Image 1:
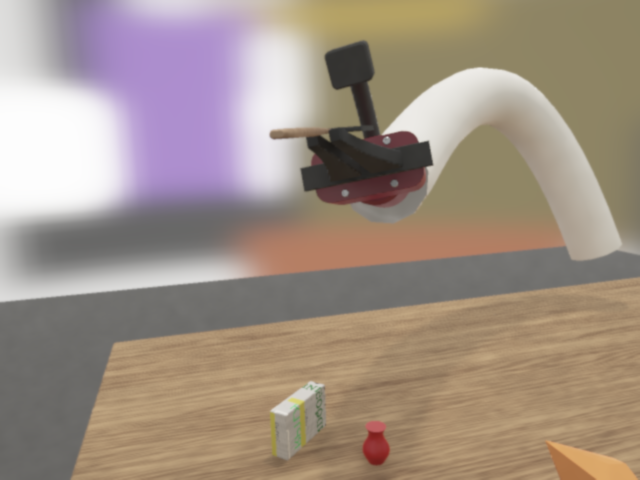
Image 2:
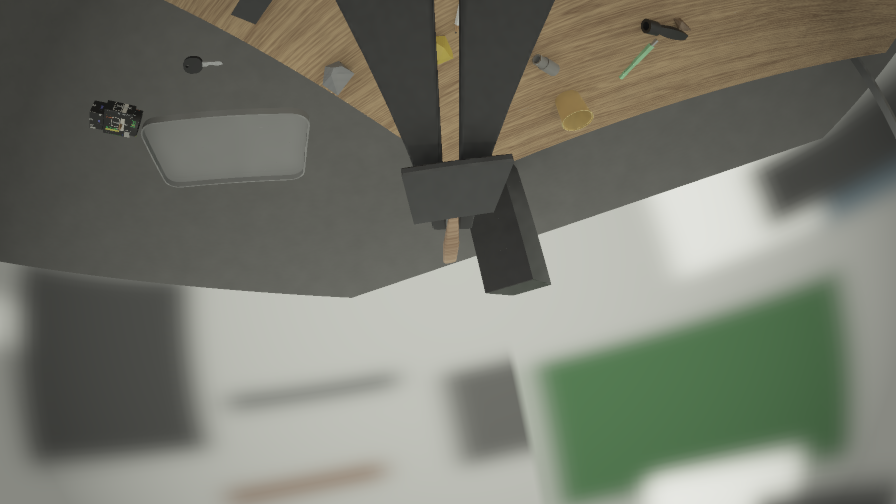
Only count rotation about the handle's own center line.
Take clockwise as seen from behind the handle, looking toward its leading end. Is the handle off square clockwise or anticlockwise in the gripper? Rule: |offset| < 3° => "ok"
anticlockwise
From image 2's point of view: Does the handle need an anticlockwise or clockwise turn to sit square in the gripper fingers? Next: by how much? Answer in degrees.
8.4° clockwise
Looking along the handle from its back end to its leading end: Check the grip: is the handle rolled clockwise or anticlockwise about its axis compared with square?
anticlockwise
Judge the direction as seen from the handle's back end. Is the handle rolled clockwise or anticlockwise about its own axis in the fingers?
anticlockwise
